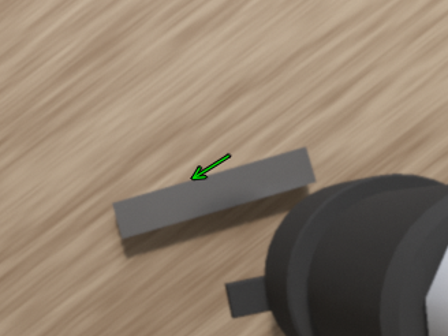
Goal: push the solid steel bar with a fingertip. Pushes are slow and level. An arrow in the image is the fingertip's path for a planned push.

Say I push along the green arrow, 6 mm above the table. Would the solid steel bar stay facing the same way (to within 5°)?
Yes
